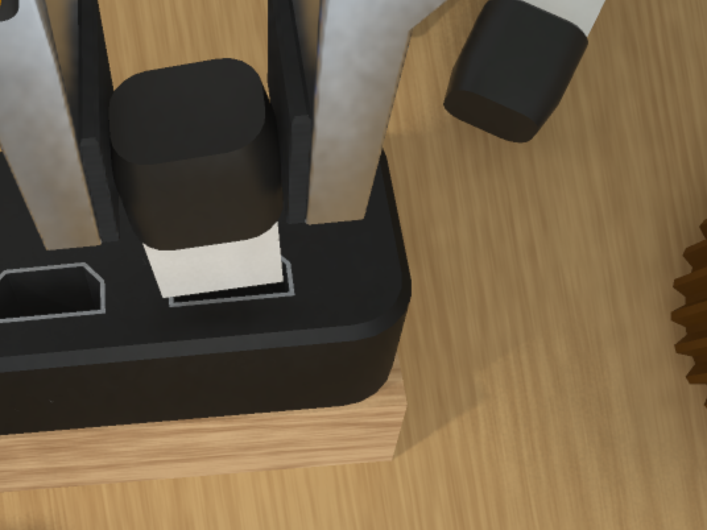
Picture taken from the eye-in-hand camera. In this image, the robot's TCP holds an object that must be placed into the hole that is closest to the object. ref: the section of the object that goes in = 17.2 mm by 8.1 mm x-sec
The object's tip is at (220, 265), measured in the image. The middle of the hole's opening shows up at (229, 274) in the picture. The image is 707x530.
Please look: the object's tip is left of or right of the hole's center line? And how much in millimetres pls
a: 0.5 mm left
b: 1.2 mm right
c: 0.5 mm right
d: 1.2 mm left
d
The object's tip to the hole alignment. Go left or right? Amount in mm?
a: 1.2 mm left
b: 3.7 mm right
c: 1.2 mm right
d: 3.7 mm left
c
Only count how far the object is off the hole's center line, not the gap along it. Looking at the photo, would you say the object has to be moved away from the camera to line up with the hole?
Yes
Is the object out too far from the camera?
No
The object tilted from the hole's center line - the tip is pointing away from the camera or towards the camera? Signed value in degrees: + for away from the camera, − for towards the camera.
7.1
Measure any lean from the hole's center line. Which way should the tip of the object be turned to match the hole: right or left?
Left
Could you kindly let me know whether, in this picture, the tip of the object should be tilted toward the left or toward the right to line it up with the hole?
The tip should be tilted toward the left.
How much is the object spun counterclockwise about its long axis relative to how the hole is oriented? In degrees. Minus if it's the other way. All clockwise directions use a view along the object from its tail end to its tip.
0.0
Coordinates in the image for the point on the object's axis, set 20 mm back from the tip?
(202, 187)
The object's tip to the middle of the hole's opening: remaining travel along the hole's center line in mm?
7.0 mm
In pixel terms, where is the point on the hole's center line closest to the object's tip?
(227, 246)
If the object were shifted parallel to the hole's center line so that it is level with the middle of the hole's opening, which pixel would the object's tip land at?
(221, 292)
